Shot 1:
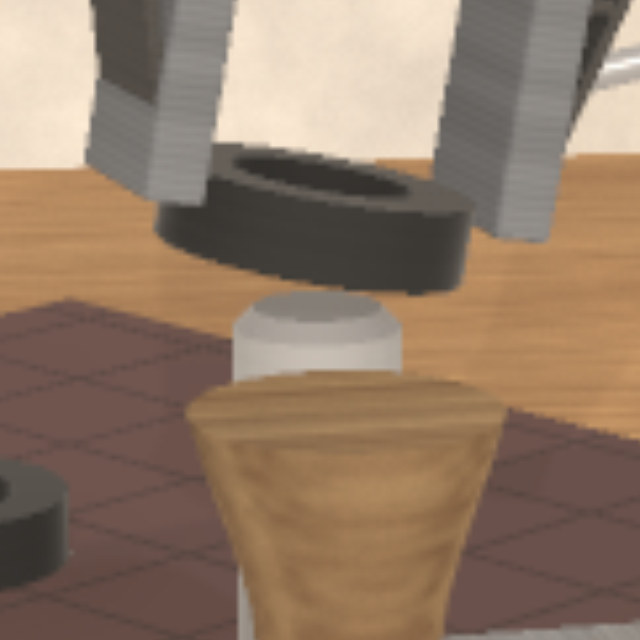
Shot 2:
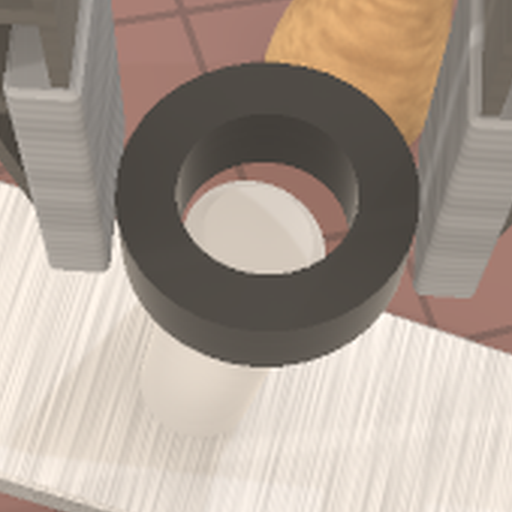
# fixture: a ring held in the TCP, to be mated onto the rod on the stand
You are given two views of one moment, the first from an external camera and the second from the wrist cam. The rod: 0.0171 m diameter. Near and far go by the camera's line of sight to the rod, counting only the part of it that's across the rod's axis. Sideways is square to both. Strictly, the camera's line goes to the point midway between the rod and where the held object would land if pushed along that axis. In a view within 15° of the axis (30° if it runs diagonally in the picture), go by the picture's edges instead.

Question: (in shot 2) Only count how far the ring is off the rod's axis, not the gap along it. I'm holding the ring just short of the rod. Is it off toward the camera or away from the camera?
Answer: It's off toward the camera.

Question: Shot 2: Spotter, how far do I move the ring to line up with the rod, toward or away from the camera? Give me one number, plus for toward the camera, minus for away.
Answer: -2.6 mm

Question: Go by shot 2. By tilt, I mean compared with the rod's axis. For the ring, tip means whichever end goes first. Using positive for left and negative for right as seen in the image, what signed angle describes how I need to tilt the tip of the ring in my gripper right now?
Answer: 10°

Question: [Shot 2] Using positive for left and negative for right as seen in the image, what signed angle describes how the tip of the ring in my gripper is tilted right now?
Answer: -10°
